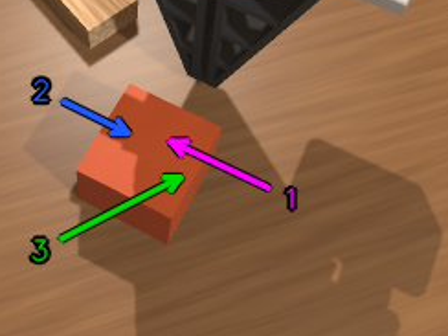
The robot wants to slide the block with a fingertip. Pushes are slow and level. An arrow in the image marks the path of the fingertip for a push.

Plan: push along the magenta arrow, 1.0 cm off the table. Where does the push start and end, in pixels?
From (268, 187) to (171, 141)

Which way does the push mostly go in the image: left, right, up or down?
left

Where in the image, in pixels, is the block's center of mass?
(148, 164)

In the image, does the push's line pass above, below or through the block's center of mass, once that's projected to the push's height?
Above it

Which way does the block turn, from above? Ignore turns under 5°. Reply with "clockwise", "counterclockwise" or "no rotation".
counterclockwise
